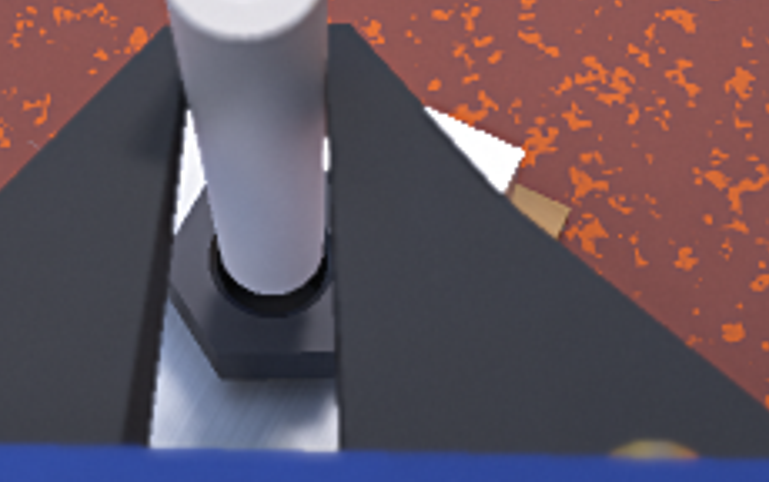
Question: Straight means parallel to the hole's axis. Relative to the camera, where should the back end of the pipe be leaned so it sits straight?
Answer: Away from the camera

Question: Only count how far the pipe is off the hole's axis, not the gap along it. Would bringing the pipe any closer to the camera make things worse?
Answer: Yes
